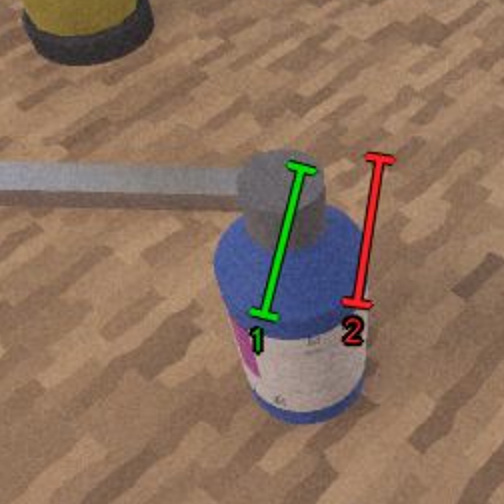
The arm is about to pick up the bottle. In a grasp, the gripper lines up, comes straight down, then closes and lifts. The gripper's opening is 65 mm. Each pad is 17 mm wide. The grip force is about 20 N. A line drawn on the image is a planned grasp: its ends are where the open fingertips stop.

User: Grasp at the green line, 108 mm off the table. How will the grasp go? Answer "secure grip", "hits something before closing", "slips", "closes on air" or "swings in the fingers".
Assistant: secure grip
